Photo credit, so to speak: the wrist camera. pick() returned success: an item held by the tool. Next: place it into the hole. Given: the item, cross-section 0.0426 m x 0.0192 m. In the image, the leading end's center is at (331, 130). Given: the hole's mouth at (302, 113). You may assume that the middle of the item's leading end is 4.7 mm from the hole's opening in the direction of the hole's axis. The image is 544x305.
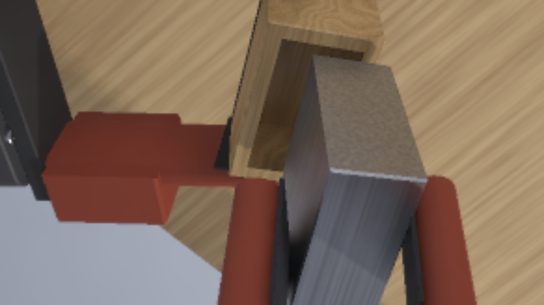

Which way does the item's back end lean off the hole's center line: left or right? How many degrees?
Right, 1 degree
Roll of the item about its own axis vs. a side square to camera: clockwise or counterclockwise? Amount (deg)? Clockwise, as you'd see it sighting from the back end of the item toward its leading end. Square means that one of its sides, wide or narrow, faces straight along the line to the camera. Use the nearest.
Clockwise, 21 degrees
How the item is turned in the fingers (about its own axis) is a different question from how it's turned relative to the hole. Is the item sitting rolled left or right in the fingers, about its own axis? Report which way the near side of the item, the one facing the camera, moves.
Right
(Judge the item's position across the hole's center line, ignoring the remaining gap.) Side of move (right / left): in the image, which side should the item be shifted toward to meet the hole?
Left
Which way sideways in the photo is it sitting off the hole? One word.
right
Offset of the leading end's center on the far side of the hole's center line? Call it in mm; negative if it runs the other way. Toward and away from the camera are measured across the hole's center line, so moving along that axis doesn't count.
2.4
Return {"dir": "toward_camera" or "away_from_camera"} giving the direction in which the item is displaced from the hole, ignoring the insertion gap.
{"dir": "away_from_camera"}
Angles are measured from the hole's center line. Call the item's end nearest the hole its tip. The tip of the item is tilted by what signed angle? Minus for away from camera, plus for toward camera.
-6°
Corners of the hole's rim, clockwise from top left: (281, 38), (364, 52), (319, 176), (246, 167)
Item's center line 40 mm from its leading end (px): (351, 250)
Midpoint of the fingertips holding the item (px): (345, 212)
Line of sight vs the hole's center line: 42 degrees
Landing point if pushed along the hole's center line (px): (330, 117)
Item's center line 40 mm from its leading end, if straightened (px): (347, 264)
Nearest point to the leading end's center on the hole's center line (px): (303, 126)
